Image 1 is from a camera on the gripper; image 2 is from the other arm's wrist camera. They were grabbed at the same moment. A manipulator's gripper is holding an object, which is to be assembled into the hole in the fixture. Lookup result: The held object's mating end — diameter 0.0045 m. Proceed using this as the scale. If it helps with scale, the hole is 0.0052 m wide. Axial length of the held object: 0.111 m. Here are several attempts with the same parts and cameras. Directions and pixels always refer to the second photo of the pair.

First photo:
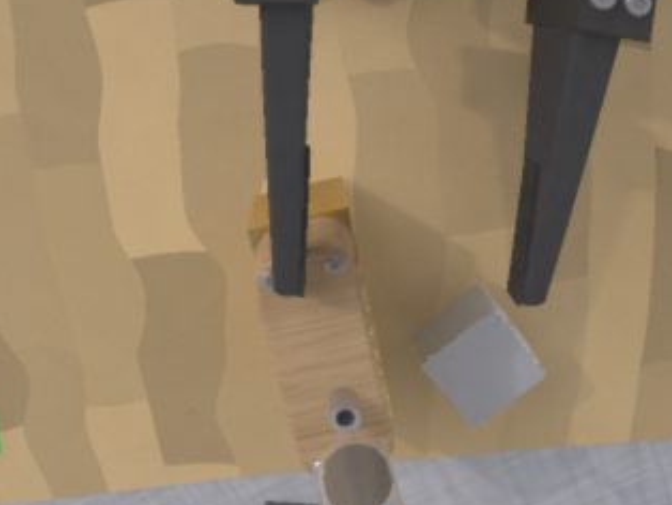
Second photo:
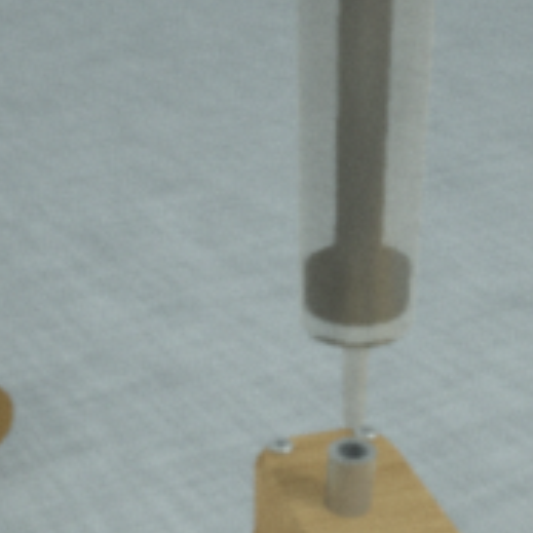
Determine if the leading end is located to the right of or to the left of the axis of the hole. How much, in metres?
Left, 0.0003 m

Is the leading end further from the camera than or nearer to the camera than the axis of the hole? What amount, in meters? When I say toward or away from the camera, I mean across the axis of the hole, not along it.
Further, 0.0014 m

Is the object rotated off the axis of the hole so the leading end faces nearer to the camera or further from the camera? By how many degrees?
Further, 2°

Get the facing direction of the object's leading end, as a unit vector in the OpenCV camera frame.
[0.04, 0.76, 0.65]

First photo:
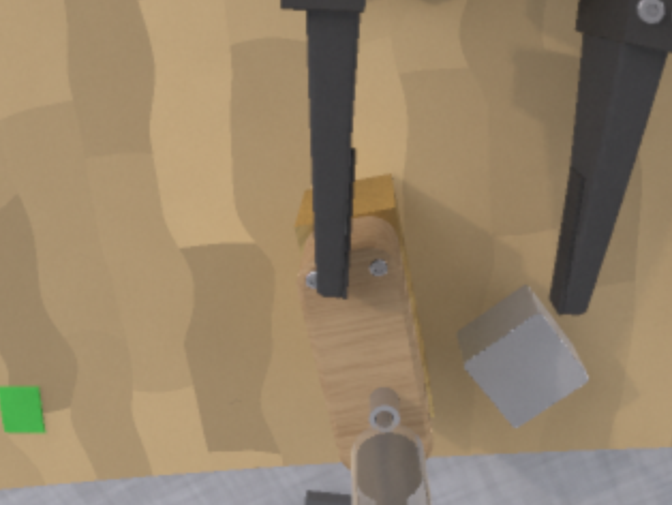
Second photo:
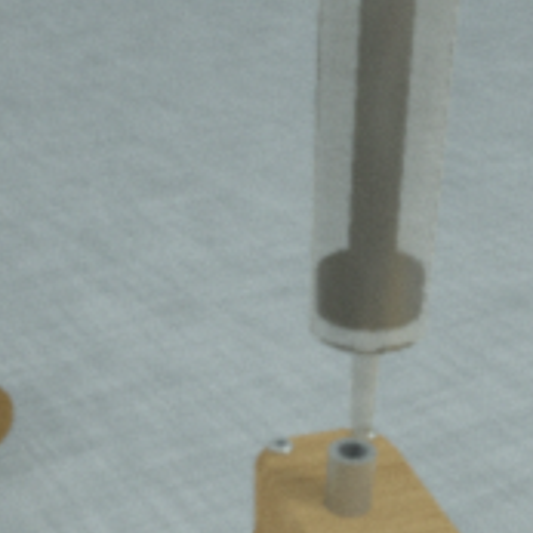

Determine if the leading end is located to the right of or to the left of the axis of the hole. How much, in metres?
Right, 0.0010 m

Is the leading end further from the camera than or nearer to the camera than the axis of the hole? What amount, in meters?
Nearer, 0.0039 m

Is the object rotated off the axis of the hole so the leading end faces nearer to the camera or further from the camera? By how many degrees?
0°

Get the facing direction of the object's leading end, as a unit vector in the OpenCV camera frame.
[0.01, 0.78, 0.62]
